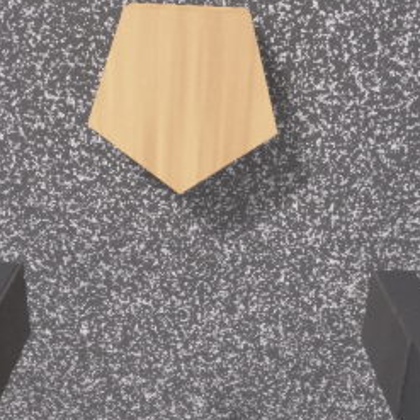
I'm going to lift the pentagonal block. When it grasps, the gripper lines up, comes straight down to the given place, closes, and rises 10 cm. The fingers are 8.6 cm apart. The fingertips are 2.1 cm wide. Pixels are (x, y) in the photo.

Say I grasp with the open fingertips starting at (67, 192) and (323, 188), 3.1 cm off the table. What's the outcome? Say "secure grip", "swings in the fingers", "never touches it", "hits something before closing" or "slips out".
never touches it
